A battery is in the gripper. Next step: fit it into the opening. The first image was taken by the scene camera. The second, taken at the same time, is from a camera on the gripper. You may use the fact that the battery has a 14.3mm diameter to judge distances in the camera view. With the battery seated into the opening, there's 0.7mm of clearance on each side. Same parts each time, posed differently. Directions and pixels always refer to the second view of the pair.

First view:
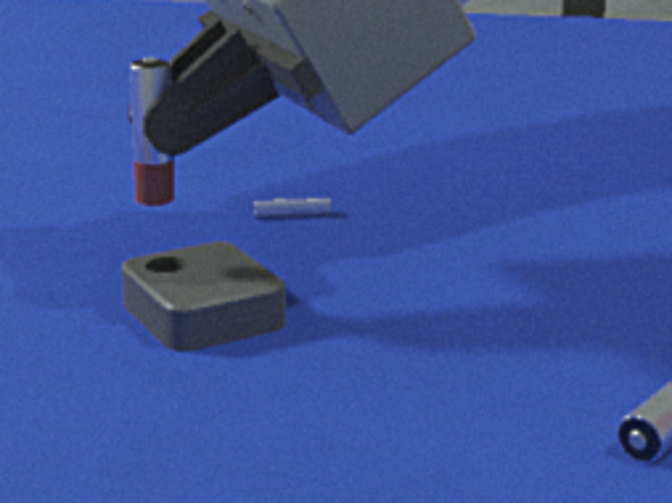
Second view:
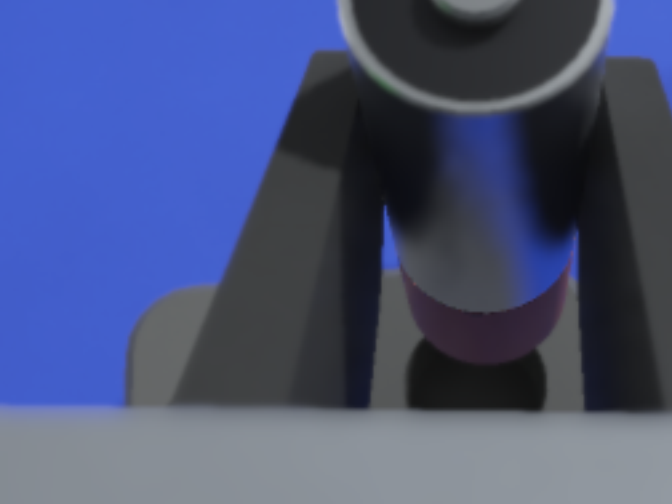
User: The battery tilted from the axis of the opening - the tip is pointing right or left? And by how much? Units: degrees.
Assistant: Right, 1.3°
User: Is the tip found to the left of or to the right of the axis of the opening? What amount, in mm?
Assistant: Right, 0.9 mm
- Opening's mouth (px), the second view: [475, 384]
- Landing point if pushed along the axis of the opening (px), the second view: [483, 358]
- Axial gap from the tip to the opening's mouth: 25.1 mm

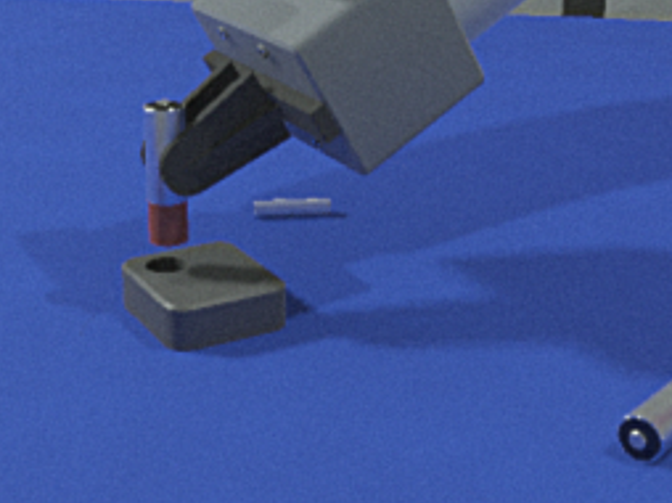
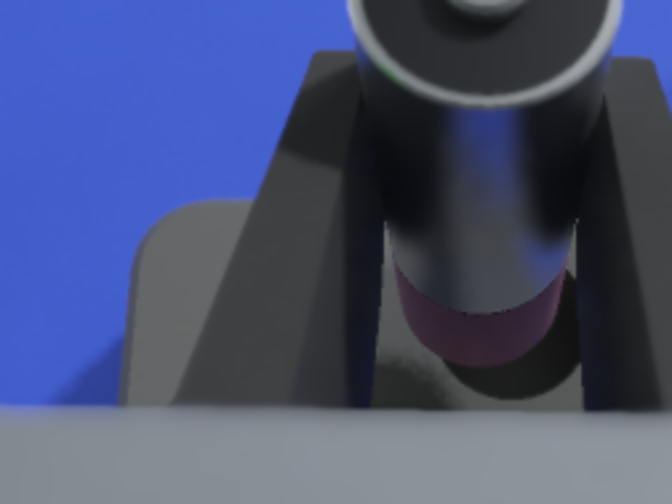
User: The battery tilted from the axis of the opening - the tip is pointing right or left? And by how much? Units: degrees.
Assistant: 0.0°
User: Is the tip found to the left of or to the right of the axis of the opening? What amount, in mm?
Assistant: Left, 3.2 mm
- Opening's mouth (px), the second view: [511, 321]
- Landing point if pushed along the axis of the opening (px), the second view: [479, 324]
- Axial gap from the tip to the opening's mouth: 10.6 mm

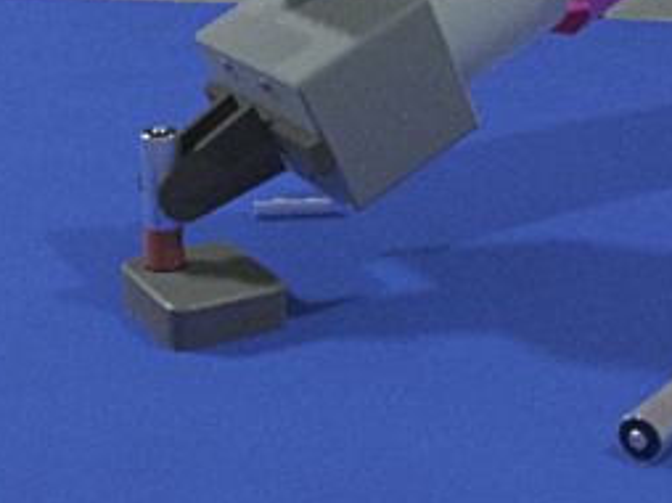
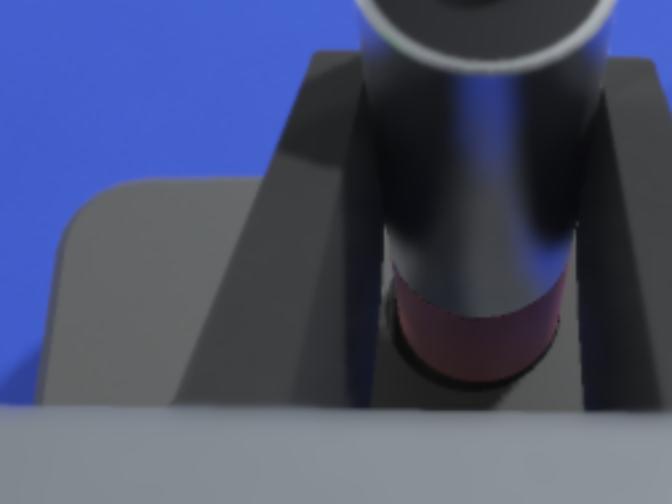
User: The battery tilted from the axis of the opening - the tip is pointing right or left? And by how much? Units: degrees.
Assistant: 0.0°
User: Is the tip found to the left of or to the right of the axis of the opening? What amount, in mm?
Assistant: Right, 0.5 mm
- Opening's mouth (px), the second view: [473, 307]
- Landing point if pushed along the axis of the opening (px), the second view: [479, 306]
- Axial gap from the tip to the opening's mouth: 0.2 mm
